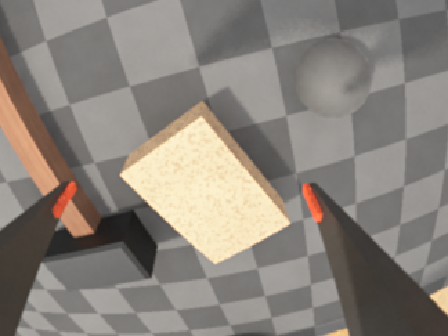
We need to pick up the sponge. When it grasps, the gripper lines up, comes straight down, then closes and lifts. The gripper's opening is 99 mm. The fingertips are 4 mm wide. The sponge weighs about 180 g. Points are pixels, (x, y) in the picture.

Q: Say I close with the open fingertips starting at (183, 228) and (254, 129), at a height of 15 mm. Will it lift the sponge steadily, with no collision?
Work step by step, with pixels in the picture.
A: Way in: clear.
The fingers overlap it by 15 mm from their tips.
Width at the pads: 75 mm
Once gripped, the pads press on it about 20° from head-on.
Weight: about 180 g
Center of mass: (209, 190), 1 mm horizontally from the middle of where it's gripped
The pads can hold that.
Answer: Yes
